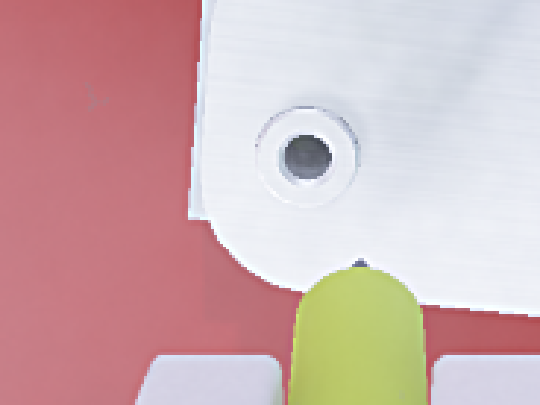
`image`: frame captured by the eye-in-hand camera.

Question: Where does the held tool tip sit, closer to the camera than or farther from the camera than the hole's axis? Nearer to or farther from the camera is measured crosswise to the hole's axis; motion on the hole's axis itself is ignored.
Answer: Farther

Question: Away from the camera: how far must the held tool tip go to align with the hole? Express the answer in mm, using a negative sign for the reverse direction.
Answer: -8

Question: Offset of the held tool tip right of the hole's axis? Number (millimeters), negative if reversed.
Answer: +6

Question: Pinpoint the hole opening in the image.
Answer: [307, 159]

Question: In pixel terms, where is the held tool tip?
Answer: [360, 261]

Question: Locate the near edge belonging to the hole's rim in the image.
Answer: [308, 136]

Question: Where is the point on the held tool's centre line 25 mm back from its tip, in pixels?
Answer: [358, 372]

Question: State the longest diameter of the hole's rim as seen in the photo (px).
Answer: 48 px

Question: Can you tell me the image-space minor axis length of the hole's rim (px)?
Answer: 45 px

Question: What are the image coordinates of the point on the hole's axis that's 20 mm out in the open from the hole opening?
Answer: [298, 232]

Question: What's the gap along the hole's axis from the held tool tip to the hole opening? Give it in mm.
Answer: 6 mm

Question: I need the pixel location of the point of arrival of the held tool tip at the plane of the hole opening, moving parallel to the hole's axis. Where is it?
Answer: [361, 239]
